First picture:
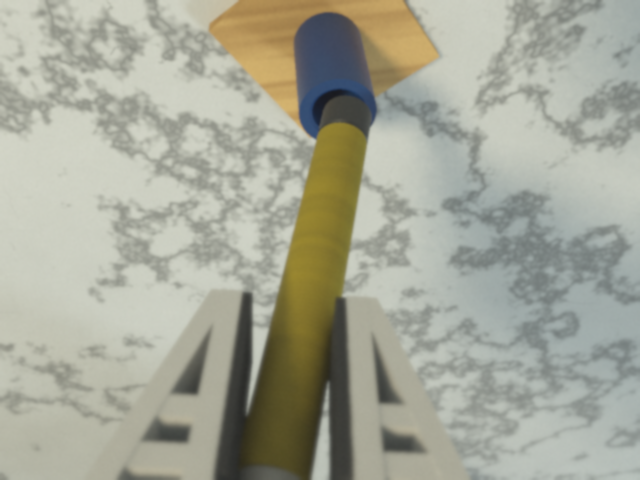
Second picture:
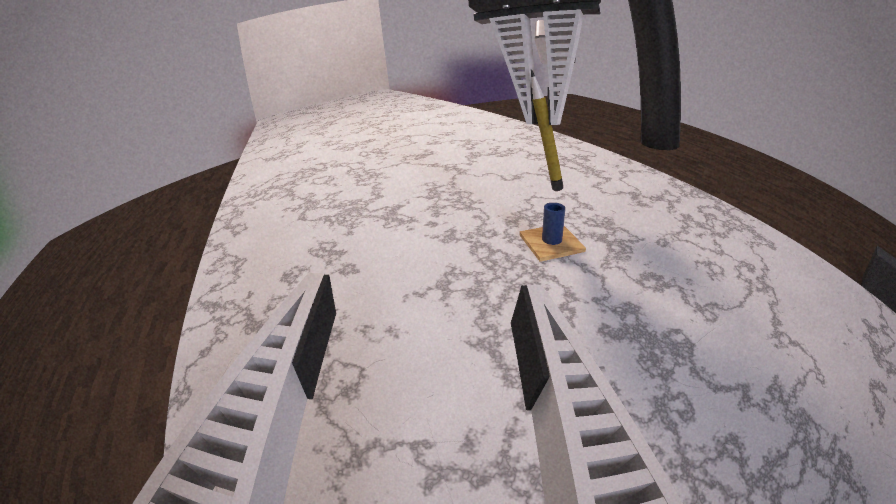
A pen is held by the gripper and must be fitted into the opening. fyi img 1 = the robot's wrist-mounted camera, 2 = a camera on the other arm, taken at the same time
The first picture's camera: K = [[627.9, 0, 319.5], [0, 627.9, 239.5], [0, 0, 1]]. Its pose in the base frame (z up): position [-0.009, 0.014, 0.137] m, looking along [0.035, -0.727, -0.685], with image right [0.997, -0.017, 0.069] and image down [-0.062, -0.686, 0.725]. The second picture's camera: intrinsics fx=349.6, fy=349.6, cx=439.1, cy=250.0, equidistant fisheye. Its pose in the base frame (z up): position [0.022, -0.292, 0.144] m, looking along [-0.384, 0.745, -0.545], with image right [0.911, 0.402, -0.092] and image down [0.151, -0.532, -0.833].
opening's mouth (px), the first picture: (337, 113)
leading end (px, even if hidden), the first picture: (348, 112)
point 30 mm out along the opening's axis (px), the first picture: (353, 216)
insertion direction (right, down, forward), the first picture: [-0.07, -0.72, 0.69]
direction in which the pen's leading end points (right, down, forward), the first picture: [0.16, -0.74, 0.66]
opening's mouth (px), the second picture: (554, 207)
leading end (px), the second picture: (558, 189)
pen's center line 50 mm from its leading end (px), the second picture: (544, 123)
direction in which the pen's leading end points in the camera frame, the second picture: [0.30, 0.83, 0.46]
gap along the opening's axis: 10.9 mm
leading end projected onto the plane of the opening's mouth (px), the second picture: (557, 202)
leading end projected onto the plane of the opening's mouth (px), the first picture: (342, 80)
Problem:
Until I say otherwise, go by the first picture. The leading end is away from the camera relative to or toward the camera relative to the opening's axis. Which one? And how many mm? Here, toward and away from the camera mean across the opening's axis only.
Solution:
toward, 7.5 mm
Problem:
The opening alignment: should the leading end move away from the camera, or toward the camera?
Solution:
away
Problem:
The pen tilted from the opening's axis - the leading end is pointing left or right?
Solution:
right
